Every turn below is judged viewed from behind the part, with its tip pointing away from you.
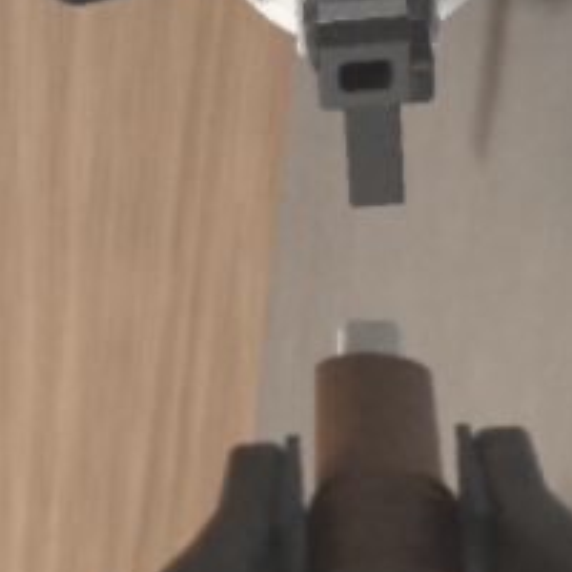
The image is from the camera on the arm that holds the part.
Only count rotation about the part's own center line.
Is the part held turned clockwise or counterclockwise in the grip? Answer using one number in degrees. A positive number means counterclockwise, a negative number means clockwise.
-8.6
